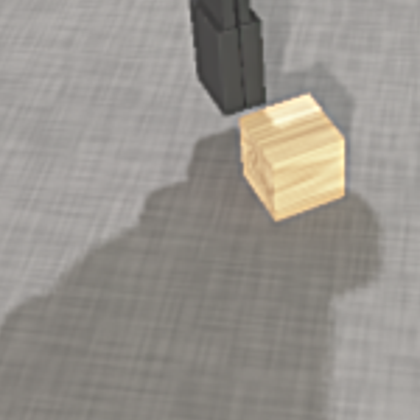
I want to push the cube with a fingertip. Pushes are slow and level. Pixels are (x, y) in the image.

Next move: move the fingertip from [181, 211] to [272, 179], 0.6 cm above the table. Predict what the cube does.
It slides along with almost no turn.
